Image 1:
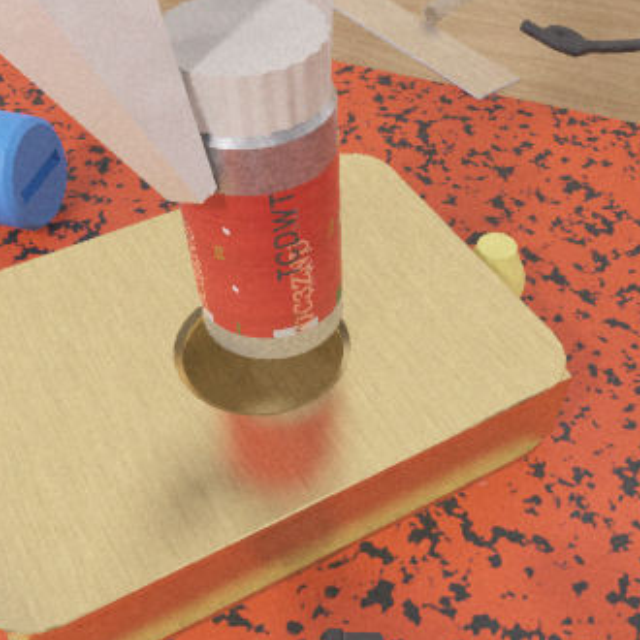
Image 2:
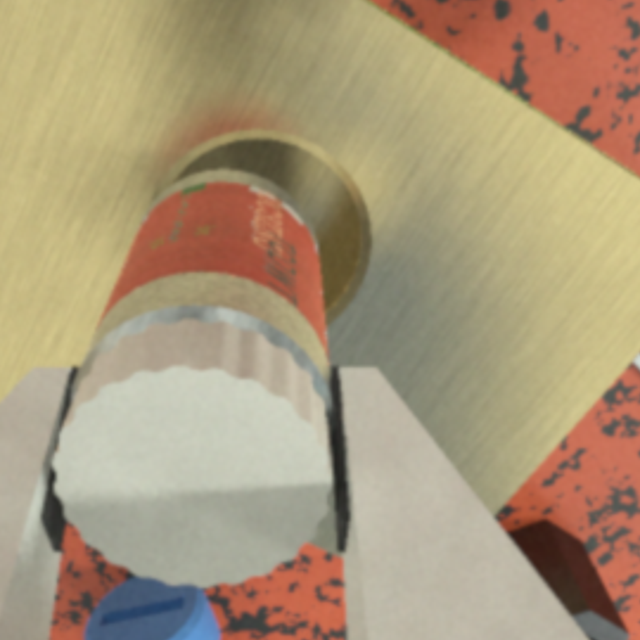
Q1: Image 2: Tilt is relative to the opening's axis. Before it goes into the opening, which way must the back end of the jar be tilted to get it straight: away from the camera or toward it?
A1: The back end must be tilted 2° toward the camera.

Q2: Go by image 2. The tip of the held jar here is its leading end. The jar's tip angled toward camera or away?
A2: toward

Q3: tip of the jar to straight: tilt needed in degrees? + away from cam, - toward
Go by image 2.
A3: +2°

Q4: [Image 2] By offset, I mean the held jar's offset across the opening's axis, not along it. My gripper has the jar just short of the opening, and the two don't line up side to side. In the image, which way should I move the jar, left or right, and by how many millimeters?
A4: Right, 6 mm
